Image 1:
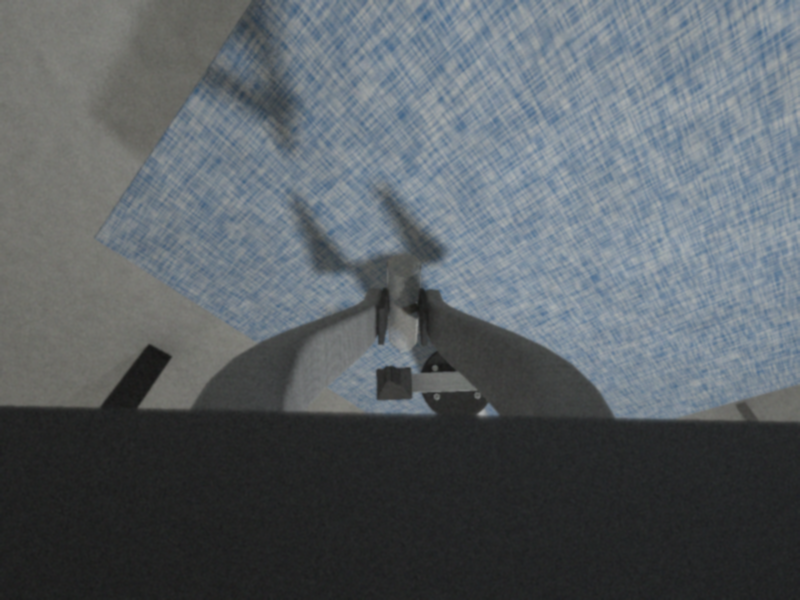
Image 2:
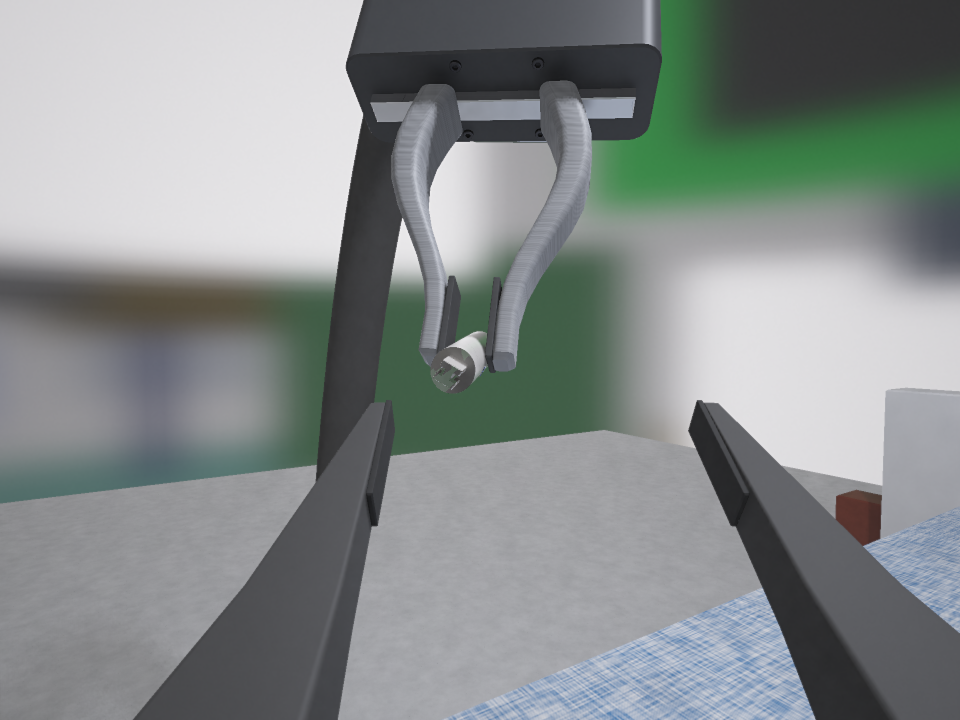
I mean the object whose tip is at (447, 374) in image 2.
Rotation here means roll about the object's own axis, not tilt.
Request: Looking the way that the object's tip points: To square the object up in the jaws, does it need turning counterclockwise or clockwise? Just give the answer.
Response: clockwise
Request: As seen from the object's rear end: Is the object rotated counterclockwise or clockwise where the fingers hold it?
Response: counterclockwise
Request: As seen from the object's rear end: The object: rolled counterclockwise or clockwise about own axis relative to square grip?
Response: counterclockwise
